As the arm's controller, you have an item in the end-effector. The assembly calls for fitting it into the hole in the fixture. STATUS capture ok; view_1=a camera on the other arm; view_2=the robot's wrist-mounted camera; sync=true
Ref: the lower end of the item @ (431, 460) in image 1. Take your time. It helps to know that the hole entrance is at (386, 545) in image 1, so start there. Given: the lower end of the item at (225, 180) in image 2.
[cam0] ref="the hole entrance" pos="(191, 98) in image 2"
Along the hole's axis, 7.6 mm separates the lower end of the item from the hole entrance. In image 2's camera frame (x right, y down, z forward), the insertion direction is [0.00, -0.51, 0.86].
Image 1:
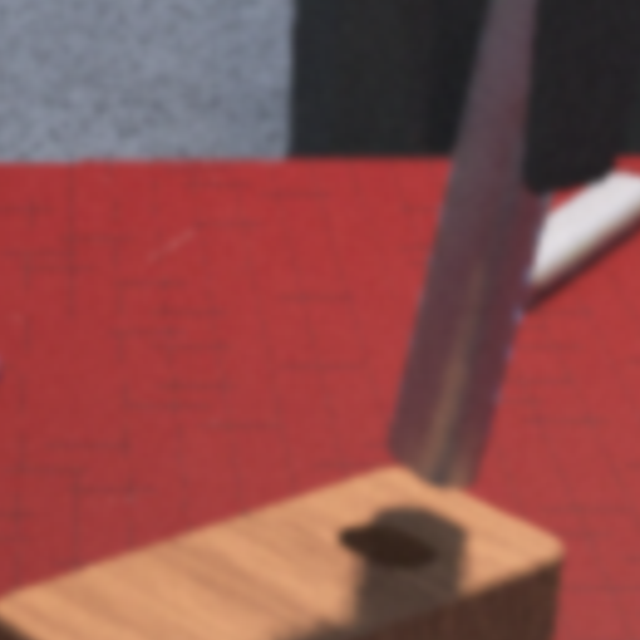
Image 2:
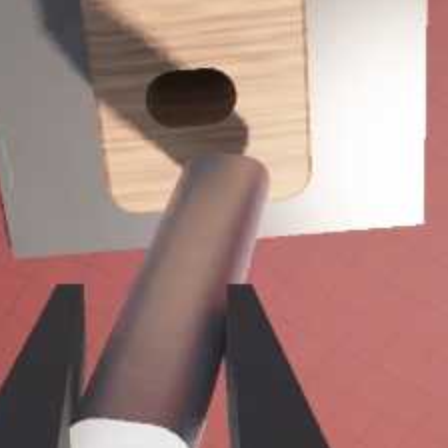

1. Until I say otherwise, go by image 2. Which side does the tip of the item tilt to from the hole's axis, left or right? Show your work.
Tip at (225, 180)
50 mm back along its center line: (164, 351)
If it were straight, that would be at (241, 345)
The difference has a component of 77.0 px left
At about 7.89 px/mm, that's 77.0 / 7.89 = 9.8 mm
Its back end leans asin(9.8 / 50) = 11° that way, so its tip points right
So: Right
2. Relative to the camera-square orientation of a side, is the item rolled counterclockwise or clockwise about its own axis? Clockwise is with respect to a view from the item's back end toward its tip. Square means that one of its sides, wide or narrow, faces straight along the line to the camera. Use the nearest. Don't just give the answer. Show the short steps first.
Across its tip, its midline runs from (182, 176) to (270, 184)
Square to the camera, that would run from (183, 165) to (268, 195)
So it's rolled about 17° counterclockwise
So: Counterclockwise
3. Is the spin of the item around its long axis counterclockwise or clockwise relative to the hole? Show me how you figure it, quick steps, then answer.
Across its tip, its midline runs from (182, 176) to (270, 184)
Matched to the hole, that would run from (182, 180) to (270, 180)
So it's rolled about 6° clockwise
So: Clockwise
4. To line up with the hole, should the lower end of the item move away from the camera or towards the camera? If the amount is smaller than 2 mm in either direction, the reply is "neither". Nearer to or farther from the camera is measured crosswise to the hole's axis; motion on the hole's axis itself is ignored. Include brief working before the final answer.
Image 2: tip at (225, 180), hole at (191, 98)
Image 1: tip at (431, 460), hole at (386, 545)
Let g be the gap along the axis, d the offset away from image 2's camera, and s the offset to the right in image 2
s ≈ 4.9 mm
In image 2 it looks 13.6 mm out along the axis: 0.35 g + 0.94 d - 0.04 s = 13.6
In image 1 it looks 11.9 mm out along the axis: 0.9 g + 0.3 d + 0.32 s = 11.9
Solving: g = 7.5 mm, d = 11.9 mm
So: Towards
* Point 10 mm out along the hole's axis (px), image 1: (391, 477)
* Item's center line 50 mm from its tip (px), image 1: (518, 114)
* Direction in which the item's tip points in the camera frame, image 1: [-0.13, 0.75, 0.65]
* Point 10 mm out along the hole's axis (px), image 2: (191, 120)
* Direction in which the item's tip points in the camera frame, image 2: [0.19, -0.53, 0.83]
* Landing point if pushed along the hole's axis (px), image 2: (224, 162)
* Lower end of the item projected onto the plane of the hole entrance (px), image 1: (428, 511)
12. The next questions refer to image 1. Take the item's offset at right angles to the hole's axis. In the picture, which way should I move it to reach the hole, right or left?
left
